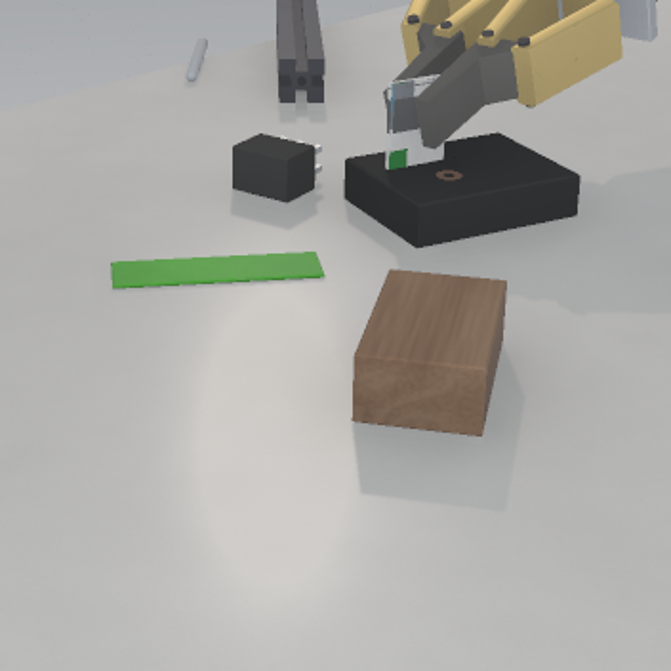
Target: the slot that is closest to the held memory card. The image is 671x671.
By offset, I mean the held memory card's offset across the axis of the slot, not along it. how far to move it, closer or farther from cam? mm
farther, 3.4 mm

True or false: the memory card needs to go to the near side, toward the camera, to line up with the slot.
False

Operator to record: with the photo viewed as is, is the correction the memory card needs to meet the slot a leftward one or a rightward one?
Rightward

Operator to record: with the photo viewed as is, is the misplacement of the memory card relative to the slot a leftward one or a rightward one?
Leftward

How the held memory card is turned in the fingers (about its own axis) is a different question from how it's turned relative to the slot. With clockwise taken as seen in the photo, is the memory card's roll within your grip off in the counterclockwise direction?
No
